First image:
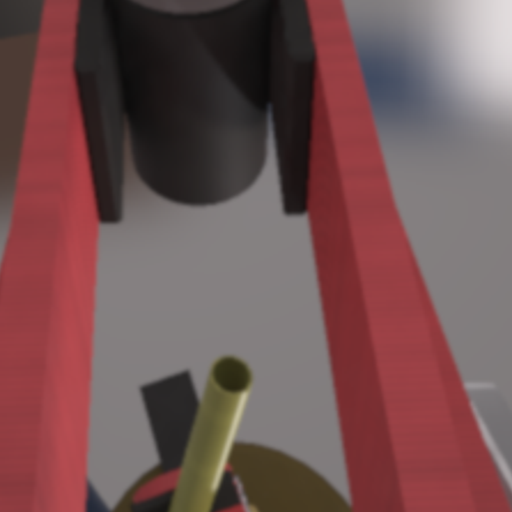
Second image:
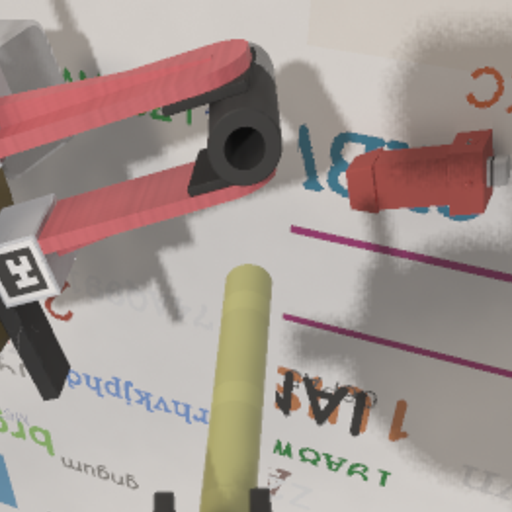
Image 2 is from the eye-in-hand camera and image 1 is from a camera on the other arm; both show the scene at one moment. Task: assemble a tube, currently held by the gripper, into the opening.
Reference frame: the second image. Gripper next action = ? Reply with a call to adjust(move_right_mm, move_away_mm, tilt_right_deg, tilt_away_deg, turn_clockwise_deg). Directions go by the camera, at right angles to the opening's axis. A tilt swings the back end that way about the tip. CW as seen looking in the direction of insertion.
adjust(0.0, 3.5, 5, -12, 0)
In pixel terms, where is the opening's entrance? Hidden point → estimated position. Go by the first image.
[199, 149]
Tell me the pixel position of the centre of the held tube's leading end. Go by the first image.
[231, 374]
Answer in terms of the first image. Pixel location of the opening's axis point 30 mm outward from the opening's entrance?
[205, 275]
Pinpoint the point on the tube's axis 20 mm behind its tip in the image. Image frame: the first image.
[212, 435]
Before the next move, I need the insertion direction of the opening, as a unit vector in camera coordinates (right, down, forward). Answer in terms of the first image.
[-0.06, -0.69, -0.73]
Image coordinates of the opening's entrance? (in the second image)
[244, 148]
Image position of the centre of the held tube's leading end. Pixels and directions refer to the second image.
[248, 283]
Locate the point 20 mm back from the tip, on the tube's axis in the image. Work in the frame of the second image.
[240, 376]
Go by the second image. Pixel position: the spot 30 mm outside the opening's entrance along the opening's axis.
[246, 209]
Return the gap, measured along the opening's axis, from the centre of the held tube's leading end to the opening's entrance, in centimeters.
6.51
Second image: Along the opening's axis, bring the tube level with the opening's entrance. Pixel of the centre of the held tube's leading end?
[244, 131]
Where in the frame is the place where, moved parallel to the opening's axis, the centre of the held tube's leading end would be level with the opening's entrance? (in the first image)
[227, 143]
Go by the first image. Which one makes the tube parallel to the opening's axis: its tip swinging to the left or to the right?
left
